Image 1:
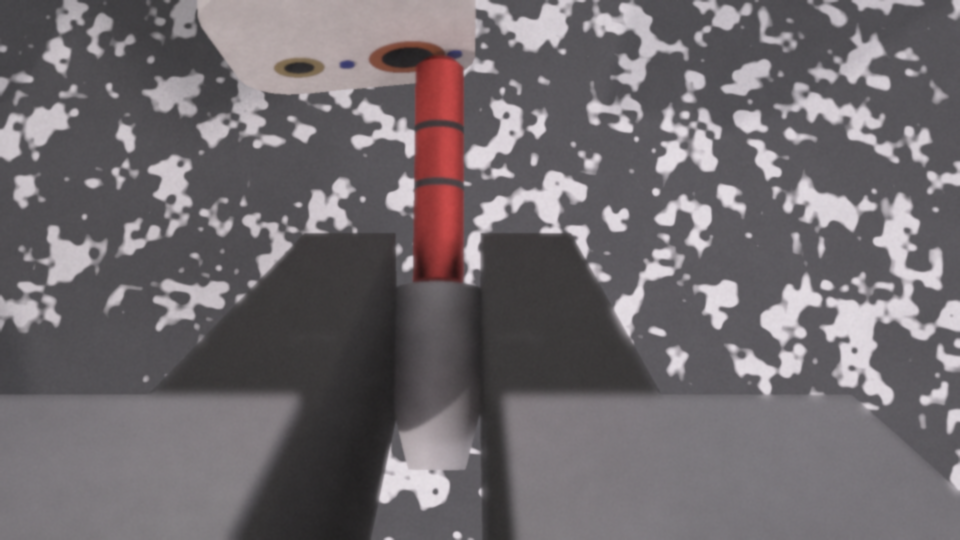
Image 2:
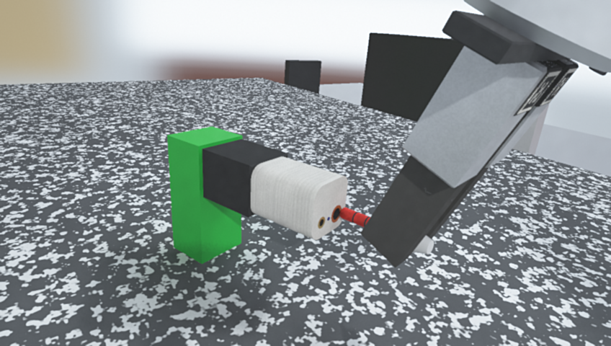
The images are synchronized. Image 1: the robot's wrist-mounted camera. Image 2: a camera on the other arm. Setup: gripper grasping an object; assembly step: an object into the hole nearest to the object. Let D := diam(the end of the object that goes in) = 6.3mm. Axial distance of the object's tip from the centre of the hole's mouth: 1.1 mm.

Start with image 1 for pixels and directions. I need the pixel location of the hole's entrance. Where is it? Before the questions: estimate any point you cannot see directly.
x=407, y=57
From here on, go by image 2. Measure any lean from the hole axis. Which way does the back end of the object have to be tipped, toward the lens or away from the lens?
Away from the lens
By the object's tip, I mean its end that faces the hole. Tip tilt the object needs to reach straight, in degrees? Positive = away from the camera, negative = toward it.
-6°
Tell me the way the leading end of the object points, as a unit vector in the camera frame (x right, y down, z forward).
[-0.73, -0.25, 0.63]
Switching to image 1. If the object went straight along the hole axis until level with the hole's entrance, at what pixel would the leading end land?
x=439, y=54
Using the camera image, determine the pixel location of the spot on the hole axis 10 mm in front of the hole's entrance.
x=414, y=131
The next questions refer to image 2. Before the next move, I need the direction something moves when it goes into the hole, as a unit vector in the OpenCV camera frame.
[-0.80, -0.26, 0.54]
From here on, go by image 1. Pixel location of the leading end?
x=439, y=62
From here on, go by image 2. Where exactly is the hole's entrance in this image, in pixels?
x=336, y=213
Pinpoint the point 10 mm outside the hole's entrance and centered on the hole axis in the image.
x=352, y=219
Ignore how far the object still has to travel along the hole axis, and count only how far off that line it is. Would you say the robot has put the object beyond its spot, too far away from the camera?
Yes
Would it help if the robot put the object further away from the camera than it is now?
No
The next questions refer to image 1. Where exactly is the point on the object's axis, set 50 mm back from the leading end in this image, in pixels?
x=436, y=453
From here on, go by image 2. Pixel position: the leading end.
x=342, y=212
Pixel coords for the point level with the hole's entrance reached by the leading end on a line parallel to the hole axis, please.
x=340, y=211
